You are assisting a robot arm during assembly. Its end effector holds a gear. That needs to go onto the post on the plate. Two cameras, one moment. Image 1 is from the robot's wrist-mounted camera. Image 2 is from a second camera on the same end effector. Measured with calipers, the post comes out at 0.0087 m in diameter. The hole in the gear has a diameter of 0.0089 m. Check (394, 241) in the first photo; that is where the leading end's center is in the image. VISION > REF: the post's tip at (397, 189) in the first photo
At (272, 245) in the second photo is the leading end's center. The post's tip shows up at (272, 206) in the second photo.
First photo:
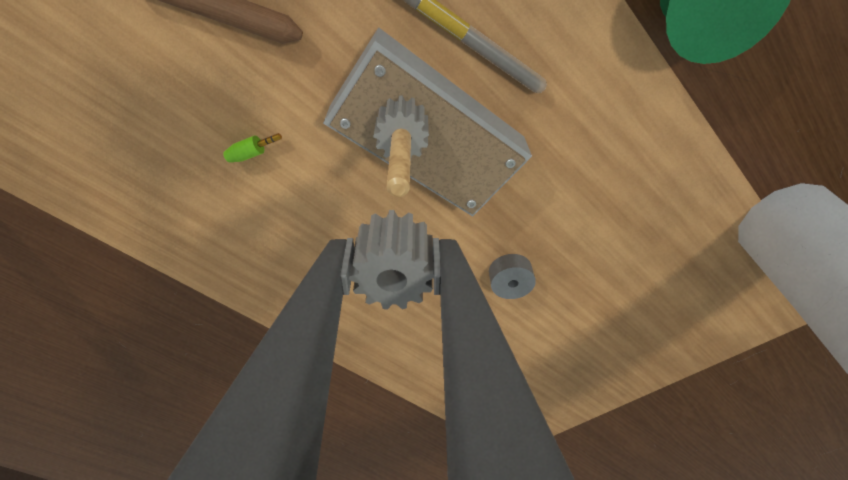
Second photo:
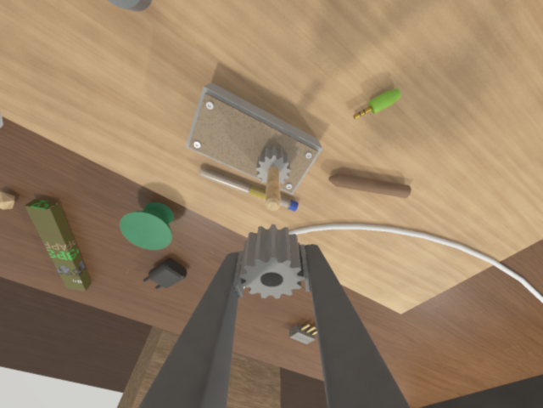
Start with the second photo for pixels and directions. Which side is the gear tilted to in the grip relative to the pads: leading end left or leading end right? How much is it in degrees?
0°

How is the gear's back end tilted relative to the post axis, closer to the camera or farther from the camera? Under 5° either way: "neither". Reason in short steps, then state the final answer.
If it were straight, the gear would be seen about 45° from end-on
It's seen about 45° from end-on
Its back end leans 45 - 45 = 0°
Answer: neither

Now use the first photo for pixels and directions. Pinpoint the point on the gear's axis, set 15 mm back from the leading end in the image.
(392, 273)

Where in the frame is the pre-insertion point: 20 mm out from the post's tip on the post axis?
(395, 221)

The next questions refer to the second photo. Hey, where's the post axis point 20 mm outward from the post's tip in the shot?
(272, 229)

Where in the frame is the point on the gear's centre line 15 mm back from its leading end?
(271, 273)

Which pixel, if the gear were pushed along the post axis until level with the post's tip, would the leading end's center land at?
(272, 206)

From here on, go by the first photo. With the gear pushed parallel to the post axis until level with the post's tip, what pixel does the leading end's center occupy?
(398, 189)
